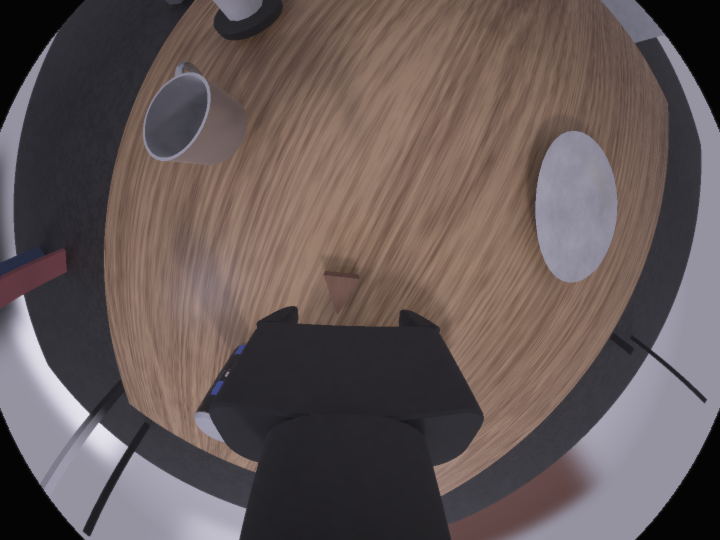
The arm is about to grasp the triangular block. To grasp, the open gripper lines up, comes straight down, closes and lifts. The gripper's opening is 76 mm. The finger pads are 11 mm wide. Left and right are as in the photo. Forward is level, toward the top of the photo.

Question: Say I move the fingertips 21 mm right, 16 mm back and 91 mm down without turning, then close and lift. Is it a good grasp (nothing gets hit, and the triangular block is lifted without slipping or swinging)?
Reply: No

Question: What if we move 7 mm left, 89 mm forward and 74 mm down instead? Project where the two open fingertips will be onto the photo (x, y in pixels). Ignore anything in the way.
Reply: [301, 190] and [381, 192]

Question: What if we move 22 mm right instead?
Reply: [326, 313] and [426, 315]
